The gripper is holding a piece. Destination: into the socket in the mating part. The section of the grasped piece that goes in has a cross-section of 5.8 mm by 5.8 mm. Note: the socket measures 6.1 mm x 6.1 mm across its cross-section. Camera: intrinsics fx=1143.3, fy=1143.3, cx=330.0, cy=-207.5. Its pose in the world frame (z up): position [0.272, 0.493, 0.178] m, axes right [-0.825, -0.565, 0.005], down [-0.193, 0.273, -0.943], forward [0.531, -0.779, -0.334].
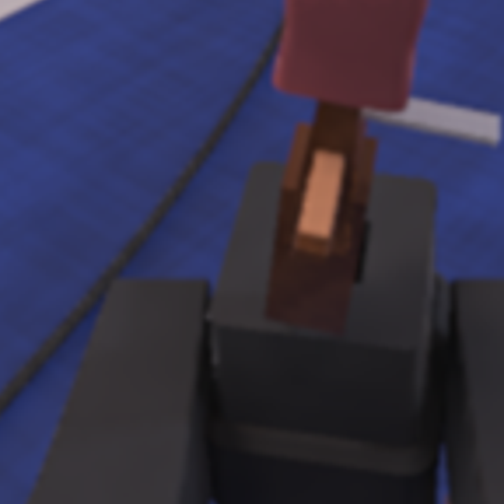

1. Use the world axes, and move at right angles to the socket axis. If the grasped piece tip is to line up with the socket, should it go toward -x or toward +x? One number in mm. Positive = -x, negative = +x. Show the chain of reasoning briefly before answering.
Move to the right ≈ 1.6 mm, along [-0.80, -0.60, 0.04]
Move away from the viewer ≈ 6.5 mm, along [0.59, -0.79, 0.16]
x: 1.6 × -0.8 + 6.5 × 0.59 = 2.6 mm
Final answer: -2.6

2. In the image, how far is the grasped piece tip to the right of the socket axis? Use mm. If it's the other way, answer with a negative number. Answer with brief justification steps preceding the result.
Tip at (310, 294), socket at (329, 246)
Gap along the axis ≈ 2.9 mm
Pushed straight in, it lands at (311, 320)
Its miss has a component of 20.5 px to the left
Scale that way ≈ 13.04 px/mm
Offset = 20.5 / 13.04 = 1.6 mm
Final answer: -1.6

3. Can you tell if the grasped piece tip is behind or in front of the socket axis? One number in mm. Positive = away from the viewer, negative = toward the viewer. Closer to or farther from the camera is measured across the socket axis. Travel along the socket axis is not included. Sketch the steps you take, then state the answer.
Tip at (310, 294), socket at (329, 246)
Gap along the axis ≈ 2.9 mm
Pushed straight in, it lands at (311, 320)
Its miss has a component of 72.7 px toward the viewer
Scale that way ≈ 11.21 px/mm
Offset = 72.7 / 11.21 = 6.5 mm
Final answer: -6.5

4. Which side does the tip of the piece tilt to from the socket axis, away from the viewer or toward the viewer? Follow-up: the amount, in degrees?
away, 2°

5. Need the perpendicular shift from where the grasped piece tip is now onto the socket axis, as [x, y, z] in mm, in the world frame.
[2.6, -6.0, 1.1]

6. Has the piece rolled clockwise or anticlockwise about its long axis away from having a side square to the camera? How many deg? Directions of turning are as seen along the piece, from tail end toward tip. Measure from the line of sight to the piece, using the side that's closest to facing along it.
clockwise, 2°

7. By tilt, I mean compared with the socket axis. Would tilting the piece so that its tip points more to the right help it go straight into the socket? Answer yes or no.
yes

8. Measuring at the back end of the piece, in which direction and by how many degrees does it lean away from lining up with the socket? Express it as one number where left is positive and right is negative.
-8°

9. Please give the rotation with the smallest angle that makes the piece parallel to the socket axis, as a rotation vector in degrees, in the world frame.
[-3, 7, -1]
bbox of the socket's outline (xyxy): [283, 211, 372, 284]
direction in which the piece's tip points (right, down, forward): [-0.11, 0.86, 0.51]
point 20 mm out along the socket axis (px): (322, 54)
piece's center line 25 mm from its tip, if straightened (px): (297, 29)
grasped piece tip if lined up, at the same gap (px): (328, 221)
